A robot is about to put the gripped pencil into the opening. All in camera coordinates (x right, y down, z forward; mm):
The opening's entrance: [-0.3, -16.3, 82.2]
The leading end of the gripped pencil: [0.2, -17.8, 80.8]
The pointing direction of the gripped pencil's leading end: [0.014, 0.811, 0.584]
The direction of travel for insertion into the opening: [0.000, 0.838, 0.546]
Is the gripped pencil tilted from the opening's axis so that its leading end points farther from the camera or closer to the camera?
farther

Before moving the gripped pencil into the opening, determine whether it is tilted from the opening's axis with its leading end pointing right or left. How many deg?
right, 1°

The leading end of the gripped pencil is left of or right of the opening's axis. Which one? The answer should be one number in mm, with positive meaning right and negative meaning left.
+0.5
